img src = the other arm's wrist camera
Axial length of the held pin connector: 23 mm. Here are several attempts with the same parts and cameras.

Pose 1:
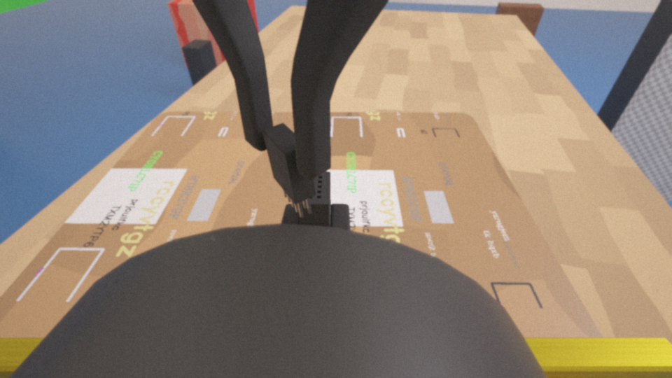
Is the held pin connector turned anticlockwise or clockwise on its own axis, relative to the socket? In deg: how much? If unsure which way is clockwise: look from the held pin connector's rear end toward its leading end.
32° anticlockwise

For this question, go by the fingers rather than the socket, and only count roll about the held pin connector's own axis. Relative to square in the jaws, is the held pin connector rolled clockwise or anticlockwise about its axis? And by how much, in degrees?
15° clockwise

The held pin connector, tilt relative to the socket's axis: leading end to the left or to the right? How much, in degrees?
4° right

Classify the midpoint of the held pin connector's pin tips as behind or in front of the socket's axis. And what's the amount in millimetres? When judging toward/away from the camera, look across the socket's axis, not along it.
8 mm in front

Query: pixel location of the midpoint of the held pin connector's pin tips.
[297, 204]

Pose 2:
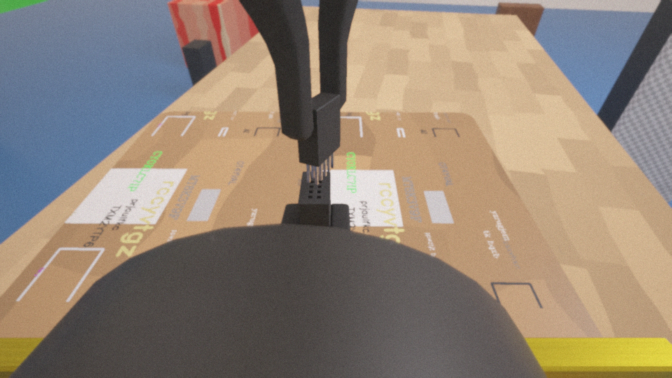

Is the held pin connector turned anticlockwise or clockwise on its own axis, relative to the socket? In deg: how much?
25° clockwise

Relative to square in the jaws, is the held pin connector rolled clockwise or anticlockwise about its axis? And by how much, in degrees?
0°

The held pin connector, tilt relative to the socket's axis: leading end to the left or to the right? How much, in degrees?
0°

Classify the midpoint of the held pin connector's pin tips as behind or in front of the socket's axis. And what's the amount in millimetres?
1 mm in front

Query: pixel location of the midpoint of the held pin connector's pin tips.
[321, 174]

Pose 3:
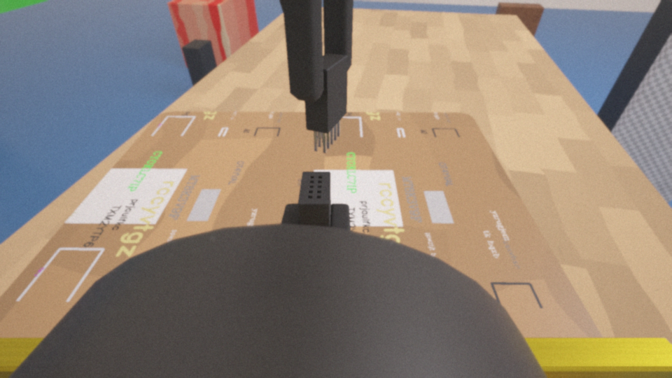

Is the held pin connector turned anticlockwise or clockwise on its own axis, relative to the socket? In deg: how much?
21° clockwise

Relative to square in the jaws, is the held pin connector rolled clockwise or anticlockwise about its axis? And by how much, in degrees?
1° clockwise

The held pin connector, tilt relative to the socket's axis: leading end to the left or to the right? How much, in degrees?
0°

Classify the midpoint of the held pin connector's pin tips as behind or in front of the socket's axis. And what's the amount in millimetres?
0 mm

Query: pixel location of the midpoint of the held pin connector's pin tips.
[327, 143]

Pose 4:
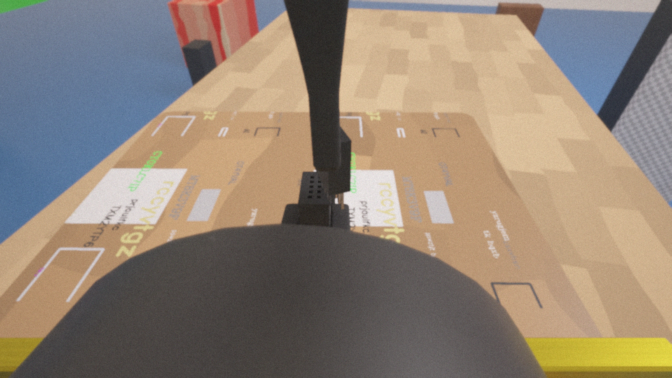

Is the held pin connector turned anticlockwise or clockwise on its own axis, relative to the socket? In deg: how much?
19° anticlockwise

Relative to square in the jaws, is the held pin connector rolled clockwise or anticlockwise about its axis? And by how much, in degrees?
18° anticlockwise

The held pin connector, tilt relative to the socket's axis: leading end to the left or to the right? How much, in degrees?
1° right

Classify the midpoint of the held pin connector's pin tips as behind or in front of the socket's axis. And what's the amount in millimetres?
6 mm in front

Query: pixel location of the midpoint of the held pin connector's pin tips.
[332, 198]

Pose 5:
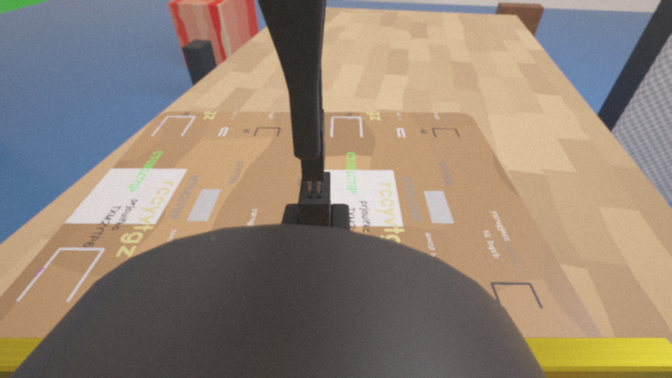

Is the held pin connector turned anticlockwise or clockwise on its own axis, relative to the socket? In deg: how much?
0°

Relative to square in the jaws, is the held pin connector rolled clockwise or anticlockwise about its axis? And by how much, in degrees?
0°

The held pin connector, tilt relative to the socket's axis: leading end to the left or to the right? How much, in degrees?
0°

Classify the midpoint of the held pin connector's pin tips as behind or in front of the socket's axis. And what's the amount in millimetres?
0 mm

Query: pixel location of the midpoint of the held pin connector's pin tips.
[315, 186]

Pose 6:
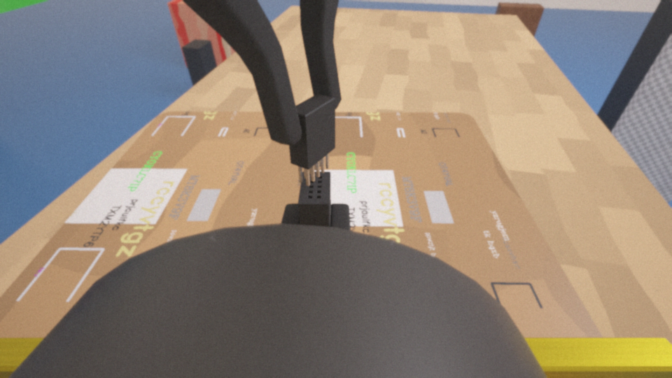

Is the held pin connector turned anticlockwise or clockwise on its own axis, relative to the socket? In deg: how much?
32° clockwise

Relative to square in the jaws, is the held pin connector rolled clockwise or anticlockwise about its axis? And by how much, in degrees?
2° clockwise

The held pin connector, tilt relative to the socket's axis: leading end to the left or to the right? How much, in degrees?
0°

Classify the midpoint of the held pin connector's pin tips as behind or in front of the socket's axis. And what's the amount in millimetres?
0 mm

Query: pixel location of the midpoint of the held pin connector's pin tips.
[314, 175]

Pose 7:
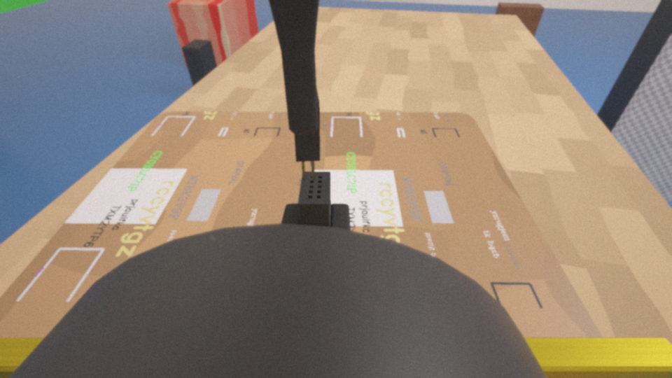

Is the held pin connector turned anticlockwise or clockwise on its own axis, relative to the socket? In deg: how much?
7° anticlockwise

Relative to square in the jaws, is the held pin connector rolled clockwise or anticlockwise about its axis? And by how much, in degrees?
0°

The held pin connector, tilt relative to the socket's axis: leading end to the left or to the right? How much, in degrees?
1° left

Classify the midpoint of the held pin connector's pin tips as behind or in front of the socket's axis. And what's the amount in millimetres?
5 mm in front

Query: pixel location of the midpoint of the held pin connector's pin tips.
[307, 168]
